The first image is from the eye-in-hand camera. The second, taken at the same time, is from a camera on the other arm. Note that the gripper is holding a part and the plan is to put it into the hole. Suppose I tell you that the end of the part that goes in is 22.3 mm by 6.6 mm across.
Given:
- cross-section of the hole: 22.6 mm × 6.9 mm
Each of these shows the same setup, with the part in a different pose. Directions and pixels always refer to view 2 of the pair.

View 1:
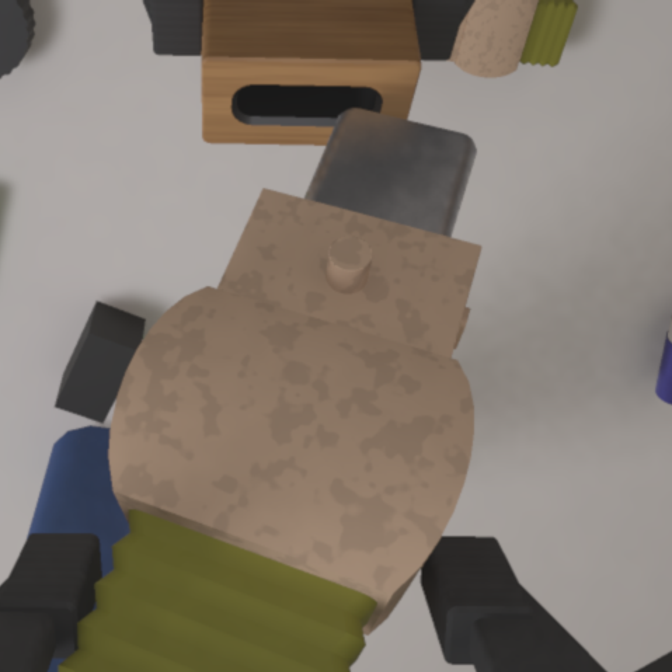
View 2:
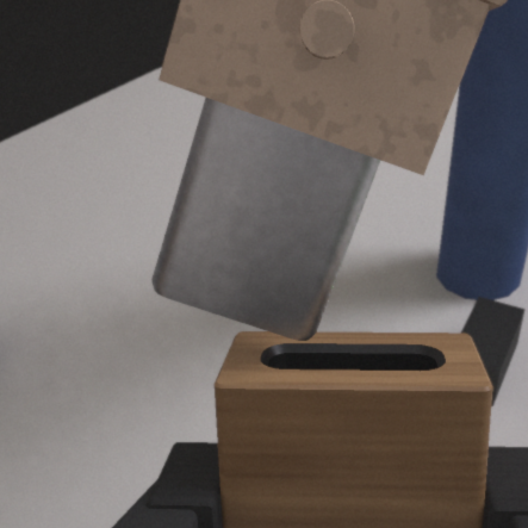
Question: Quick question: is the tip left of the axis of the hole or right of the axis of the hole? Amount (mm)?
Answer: left, 15.6 mm
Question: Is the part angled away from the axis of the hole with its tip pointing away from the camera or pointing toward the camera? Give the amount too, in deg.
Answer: 0°
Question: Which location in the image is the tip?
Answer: (233,311)
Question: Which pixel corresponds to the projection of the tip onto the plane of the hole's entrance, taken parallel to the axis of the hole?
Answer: (235,356)
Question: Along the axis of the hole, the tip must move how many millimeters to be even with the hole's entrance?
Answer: 6.5 mm

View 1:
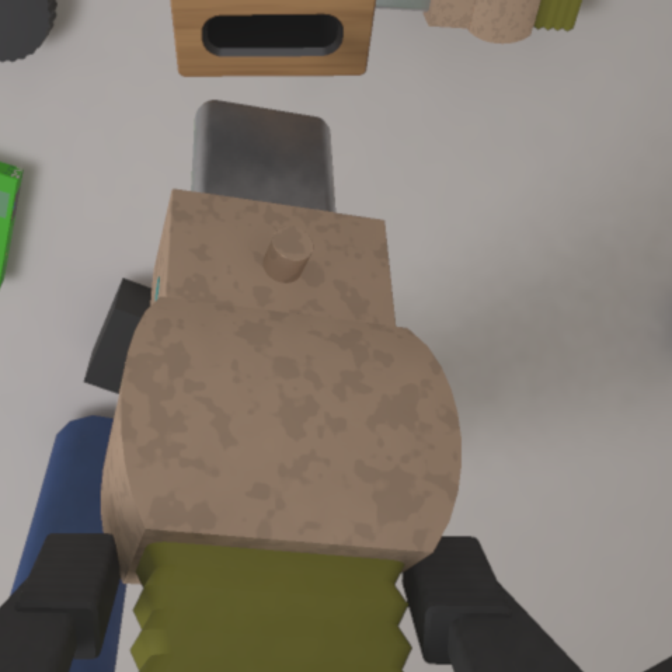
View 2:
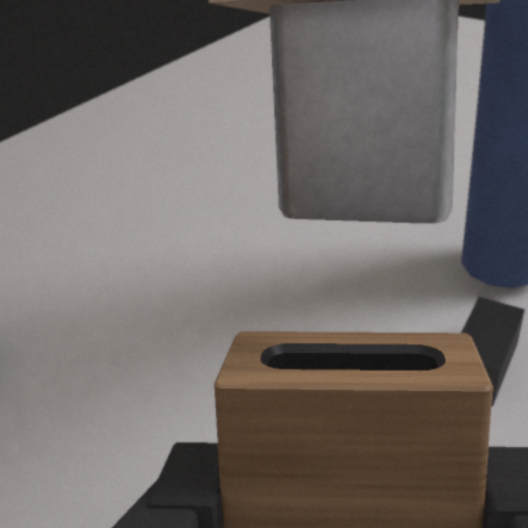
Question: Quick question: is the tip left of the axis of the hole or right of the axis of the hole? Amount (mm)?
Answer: right, 1.4 mm
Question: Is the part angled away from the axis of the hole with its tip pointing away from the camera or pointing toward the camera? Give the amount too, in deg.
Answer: 0°
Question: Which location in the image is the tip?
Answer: (364,216)
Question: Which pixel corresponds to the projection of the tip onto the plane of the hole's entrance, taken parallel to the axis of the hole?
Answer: (362,350)
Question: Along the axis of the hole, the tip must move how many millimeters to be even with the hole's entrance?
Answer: 18.7 mm

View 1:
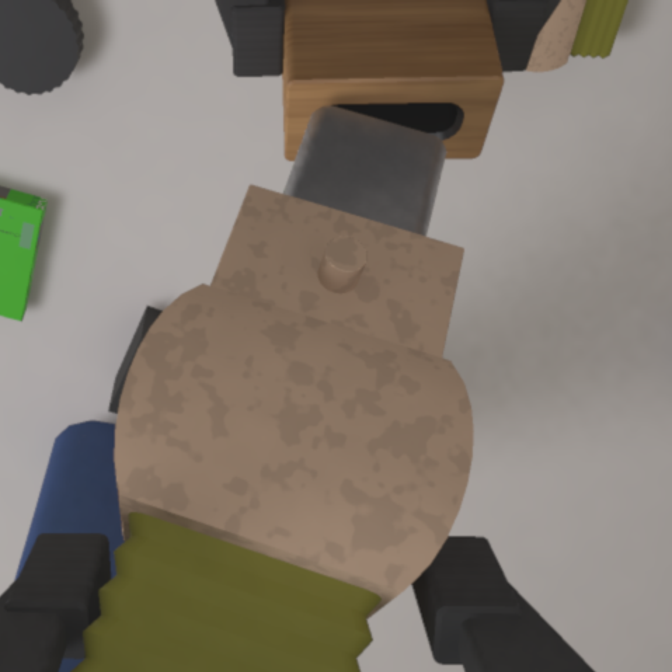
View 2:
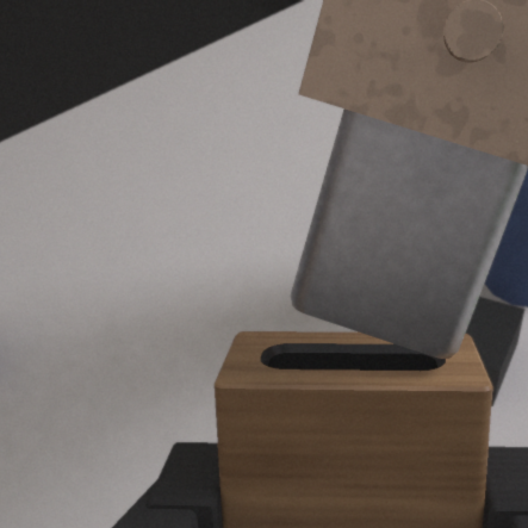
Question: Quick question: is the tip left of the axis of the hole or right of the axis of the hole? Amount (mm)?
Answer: right, 2.5 mm
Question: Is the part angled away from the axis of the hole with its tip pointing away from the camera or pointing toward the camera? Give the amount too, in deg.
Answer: 0°
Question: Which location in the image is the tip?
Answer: (372,327)
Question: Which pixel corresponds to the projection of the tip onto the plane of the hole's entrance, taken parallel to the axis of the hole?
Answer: (371,365)
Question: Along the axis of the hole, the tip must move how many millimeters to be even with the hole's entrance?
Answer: 5.2 mm

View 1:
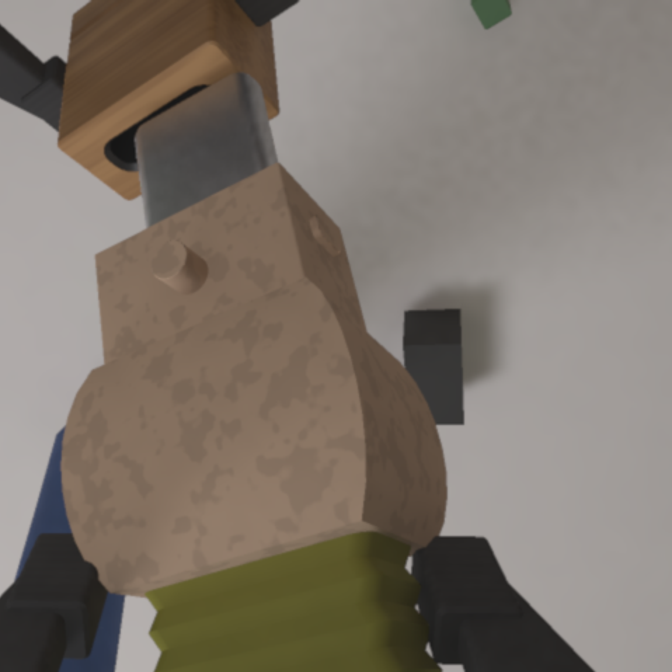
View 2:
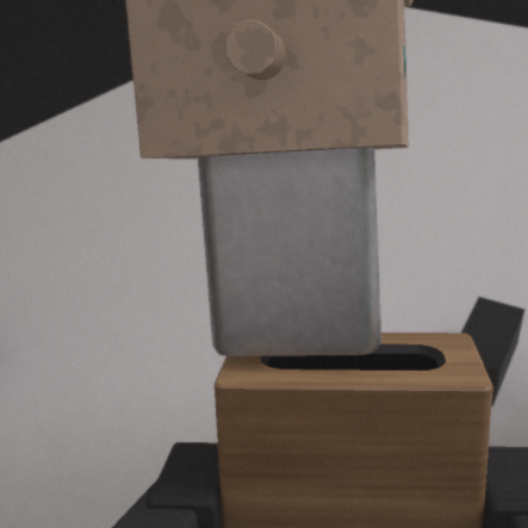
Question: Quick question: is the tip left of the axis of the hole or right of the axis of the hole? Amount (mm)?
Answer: left, 7.4 mm
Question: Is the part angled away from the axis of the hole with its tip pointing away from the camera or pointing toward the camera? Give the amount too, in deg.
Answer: toward, 8°
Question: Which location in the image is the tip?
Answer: (297,349)
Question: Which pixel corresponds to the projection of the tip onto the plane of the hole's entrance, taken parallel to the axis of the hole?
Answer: (297,359)
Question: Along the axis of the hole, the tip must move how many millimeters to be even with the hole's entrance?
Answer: 1.5 mm

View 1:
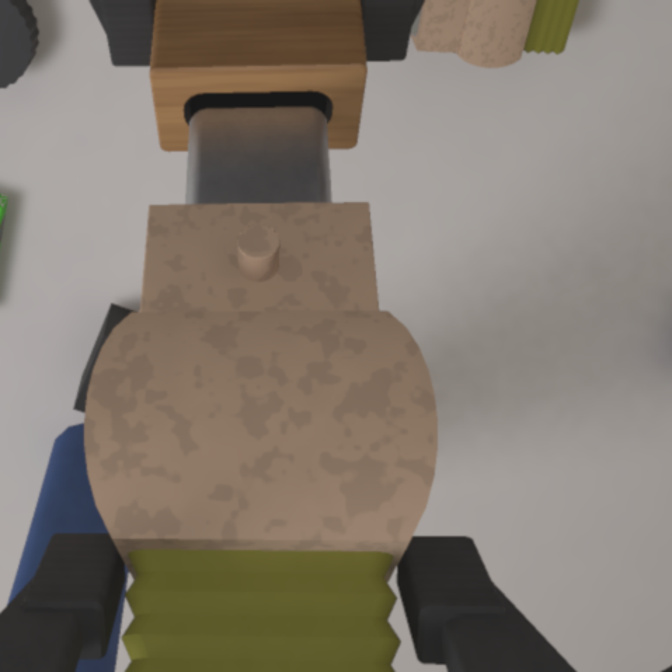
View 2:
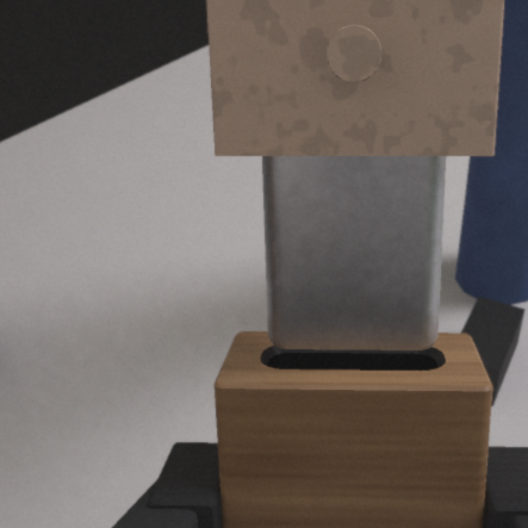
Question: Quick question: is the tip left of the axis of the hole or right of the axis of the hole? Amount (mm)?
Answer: 0.0 mm
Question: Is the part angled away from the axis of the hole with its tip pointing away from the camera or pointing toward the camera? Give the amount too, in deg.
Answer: 0°
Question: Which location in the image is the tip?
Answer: (352,340)
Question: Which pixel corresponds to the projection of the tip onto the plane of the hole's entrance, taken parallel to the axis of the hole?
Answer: (352,356)
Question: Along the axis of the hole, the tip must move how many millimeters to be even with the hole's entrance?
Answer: 2.3 mm

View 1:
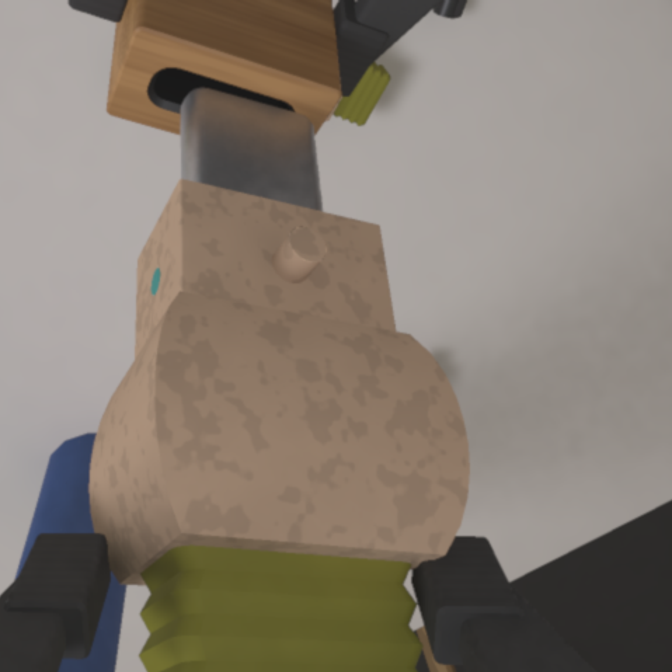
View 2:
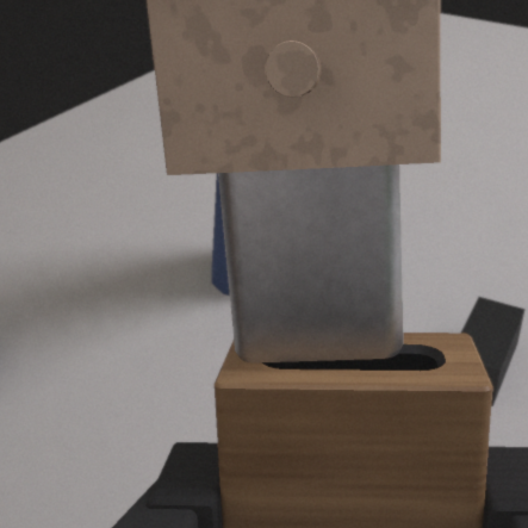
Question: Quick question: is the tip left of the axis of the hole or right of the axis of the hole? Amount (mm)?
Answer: left, 4.4 mm
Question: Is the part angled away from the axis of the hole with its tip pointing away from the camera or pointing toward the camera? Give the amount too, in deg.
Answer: toward, 1°
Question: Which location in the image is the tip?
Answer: (319,351)
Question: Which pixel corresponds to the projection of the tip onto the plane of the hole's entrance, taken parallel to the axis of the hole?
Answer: (319,356)
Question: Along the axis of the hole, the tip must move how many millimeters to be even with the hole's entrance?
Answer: 0.7 mm
